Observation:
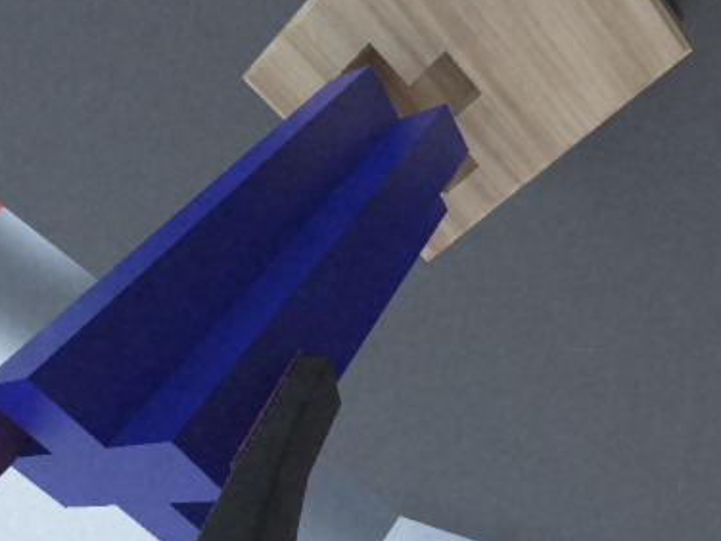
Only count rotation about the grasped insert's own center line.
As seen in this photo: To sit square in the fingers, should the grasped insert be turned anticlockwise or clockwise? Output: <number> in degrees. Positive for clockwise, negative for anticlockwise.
21

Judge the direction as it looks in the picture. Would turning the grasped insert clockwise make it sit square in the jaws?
Yes
